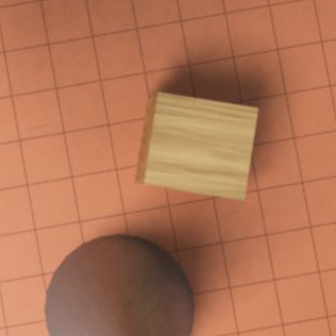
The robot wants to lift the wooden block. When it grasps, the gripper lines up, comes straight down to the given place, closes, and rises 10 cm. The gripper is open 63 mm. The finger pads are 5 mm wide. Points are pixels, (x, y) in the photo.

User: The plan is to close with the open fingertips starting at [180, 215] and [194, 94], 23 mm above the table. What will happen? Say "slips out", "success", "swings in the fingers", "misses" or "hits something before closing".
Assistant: success
